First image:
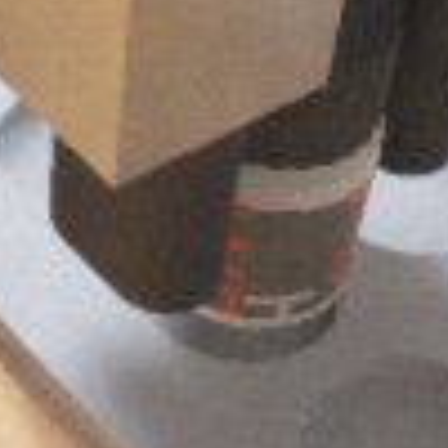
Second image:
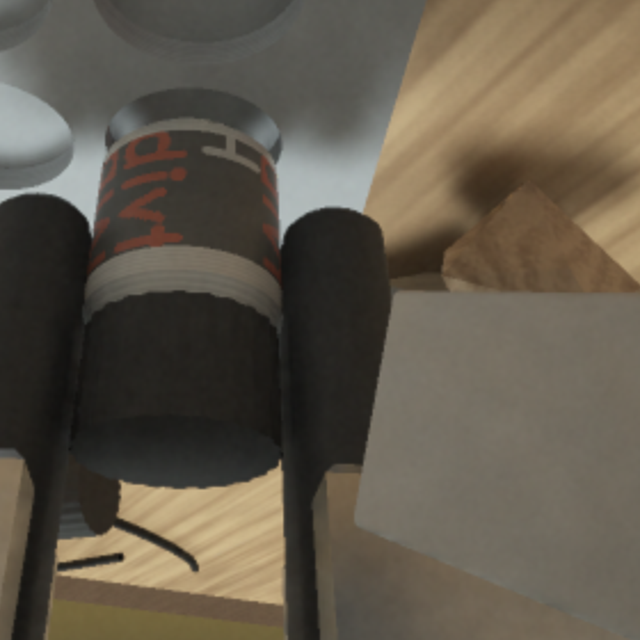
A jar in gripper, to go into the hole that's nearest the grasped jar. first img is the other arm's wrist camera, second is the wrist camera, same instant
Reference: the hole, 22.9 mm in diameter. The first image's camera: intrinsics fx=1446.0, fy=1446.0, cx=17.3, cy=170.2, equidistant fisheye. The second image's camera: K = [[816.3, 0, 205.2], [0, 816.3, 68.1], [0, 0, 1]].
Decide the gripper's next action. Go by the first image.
It's lined up and straight, so guide it straight in.
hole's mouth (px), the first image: (239,280)
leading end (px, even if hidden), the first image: (246,263)
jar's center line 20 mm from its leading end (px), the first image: (271,123)
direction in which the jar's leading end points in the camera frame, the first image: [-0.02, 0.73, 0.68]
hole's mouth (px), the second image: (193,147)
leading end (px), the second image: (190,163)
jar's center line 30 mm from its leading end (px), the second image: (178,400)
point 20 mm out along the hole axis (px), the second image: (186,287)
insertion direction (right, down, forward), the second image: [0.03, -0.72, 0.69]
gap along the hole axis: 2.8 mm
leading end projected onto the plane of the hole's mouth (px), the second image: (191,145)
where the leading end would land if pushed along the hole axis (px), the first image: (242,281)
